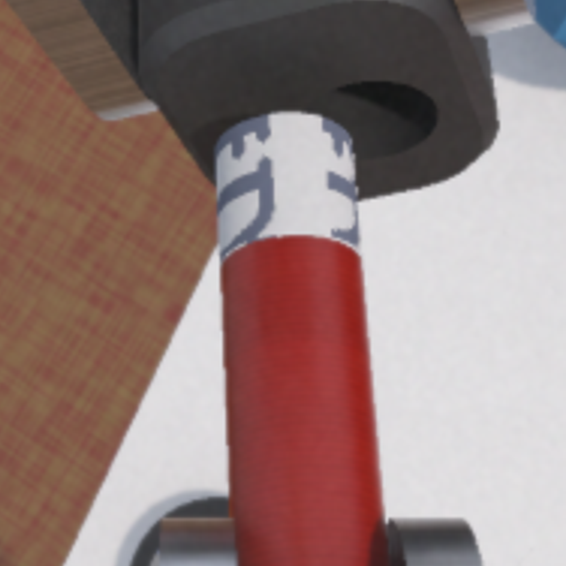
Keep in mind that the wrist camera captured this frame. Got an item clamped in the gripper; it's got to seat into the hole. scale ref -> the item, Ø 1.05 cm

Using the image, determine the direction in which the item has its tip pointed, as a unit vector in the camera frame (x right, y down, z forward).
[-0.02, -0.86, 0.51]
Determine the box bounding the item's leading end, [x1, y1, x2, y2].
[217, 110, 348, 177]
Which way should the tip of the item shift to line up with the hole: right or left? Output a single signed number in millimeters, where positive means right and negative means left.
7
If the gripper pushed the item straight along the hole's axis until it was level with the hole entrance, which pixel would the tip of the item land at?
[280, 106]
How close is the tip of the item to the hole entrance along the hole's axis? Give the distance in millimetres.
4 mm
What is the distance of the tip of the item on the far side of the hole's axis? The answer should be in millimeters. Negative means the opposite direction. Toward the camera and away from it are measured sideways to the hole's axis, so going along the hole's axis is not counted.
-3
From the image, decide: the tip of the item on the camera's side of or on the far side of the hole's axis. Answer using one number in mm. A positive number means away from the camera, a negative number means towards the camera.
-3
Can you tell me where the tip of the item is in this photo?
[283, 145]
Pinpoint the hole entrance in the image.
[368, 121]
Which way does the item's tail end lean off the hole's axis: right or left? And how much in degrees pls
0°
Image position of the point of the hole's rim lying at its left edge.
[299, 127]
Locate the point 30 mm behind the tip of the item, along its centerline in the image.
[307, 527]
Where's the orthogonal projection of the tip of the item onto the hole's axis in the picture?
[372, 160]
